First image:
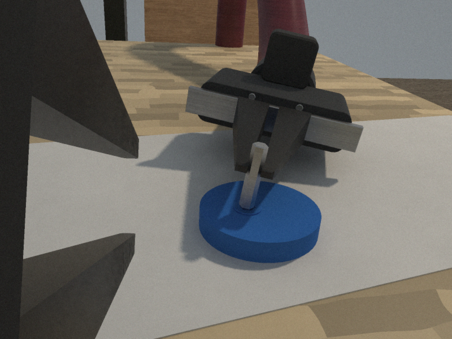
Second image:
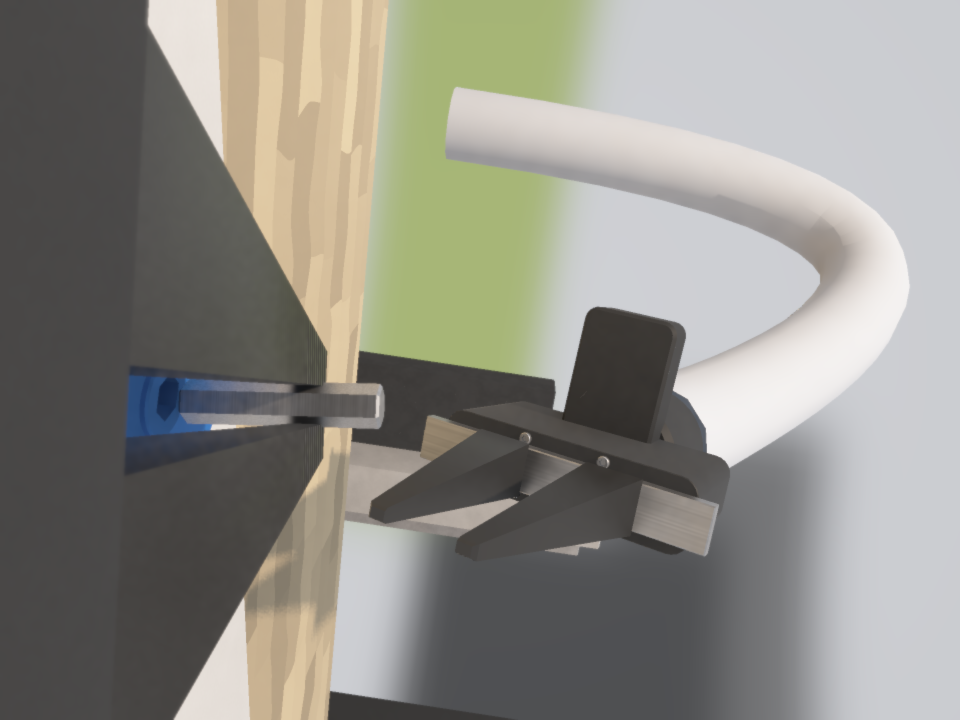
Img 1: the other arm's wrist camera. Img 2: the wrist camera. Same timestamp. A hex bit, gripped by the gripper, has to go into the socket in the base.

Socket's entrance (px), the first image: (247, 206)
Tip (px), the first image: (246, 206)
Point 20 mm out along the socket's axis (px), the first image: (250, 172)
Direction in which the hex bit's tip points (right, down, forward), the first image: [-0.18, 0.89, 0.42]
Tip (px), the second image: (185, 401)
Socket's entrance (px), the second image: (167, 397)
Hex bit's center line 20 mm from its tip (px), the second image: (295, 404)
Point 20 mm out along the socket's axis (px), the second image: (279, 413)
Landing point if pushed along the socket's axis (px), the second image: (175, 399)
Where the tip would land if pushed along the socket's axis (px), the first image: (245, 209)
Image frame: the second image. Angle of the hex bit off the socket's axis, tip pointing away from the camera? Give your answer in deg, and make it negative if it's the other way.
1
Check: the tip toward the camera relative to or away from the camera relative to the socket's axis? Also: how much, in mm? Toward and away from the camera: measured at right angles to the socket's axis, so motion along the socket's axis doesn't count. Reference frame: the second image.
Away, 3.3 mm
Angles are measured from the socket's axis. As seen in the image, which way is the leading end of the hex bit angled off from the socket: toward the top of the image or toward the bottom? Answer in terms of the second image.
bottom
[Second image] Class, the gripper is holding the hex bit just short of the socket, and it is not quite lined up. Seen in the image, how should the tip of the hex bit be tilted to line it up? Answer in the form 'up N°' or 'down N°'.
up 7°
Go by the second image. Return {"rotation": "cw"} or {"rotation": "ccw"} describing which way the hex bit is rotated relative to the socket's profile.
{"rotation": "cw"}
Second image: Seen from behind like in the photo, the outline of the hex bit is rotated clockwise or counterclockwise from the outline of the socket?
clockwise
